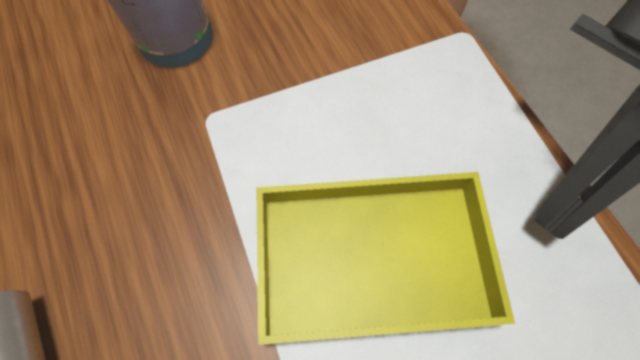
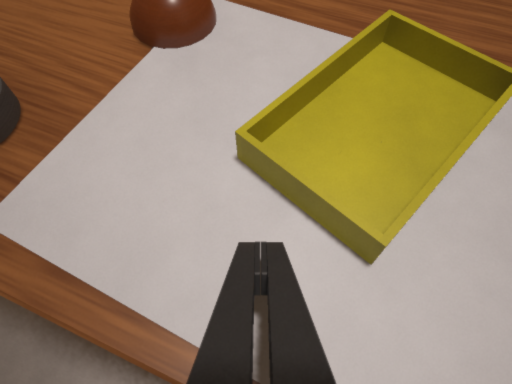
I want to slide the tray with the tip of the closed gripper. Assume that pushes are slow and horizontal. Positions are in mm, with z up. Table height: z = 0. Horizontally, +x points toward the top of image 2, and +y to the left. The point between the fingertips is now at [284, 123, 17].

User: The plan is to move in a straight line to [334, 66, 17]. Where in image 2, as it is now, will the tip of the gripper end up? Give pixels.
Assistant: [372, 156]

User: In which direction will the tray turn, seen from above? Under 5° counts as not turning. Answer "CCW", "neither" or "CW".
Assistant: CCW

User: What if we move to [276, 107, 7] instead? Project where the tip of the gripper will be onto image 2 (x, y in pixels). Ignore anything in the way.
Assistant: [297, 276]

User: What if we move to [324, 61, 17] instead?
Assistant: [387, 173]

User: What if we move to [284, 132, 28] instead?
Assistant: [239, 241]
